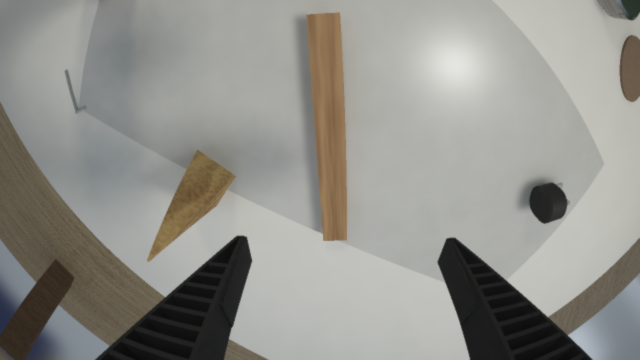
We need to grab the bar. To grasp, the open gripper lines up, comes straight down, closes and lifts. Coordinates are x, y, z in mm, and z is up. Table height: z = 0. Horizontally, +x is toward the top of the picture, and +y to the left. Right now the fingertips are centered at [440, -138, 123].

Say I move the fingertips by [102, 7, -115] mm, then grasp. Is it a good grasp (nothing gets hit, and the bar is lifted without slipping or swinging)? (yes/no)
yes

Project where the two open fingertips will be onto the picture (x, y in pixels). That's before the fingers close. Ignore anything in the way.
[272, 17] and [391, 19]

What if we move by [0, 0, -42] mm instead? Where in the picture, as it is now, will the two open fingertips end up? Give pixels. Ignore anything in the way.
[268, 196] and [417, 199]

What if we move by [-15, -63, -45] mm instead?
[378, 215] and [494, 213]
